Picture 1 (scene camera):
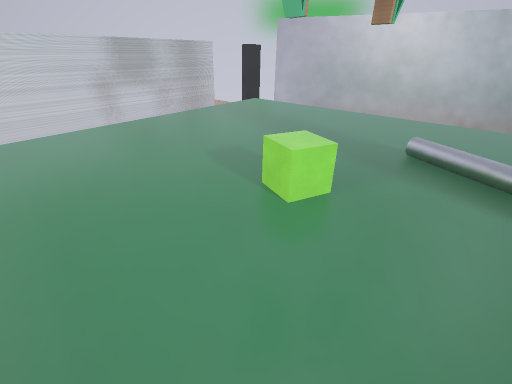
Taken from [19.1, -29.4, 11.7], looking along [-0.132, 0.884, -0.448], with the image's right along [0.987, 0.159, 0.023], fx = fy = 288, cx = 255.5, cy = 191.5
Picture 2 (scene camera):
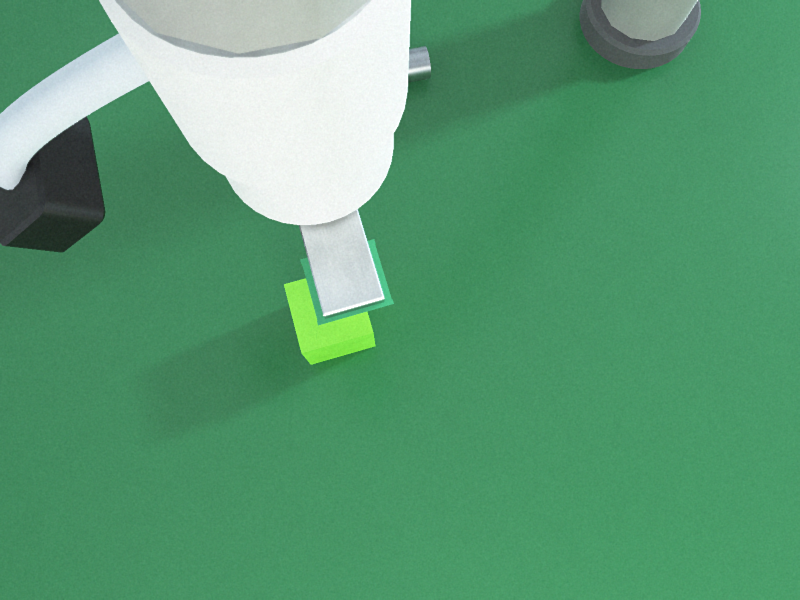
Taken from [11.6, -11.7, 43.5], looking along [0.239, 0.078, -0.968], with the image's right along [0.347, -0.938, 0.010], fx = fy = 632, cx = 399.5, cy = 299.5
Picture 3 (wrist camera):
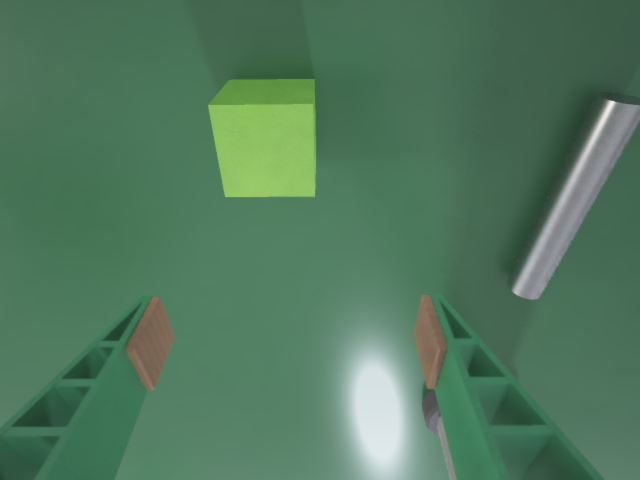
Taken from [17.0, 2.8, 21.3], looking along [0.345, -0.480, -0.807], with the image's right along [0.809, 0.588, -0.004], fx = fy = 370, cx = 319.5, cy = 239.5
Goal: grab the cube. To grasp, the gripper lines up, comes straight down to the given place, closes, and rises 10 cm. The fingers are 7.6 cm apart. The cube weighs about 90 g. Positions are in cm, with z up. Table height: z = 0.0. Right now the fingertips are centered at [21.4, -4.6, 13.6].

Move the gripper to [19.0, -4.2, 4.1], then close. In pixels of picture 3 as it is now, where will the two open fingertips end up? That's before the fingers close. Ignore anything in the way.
[190, 144] and [347, 142]

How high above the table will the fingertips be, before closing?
4.1 cm

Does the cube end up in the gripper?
Yes

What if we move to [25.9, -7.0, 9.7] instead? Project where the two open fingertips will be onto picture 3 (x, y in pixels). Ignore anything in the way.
[269, 320] and [433, 319]

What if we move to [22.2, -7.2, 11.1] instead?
[183, 313] and [372, 312]

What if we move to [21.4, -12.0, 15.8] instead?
[68, 479] and [281, 478]

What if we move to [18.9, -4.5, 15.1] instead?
[58, 320] and [364, 318]

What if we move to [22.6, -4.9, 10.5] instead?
[222, 273] and [418, 271]

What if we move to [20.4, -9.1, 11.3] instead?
[122, 326] and [309, 324]

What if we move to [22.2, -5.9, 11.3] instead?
[196, 298] and [396, 296]
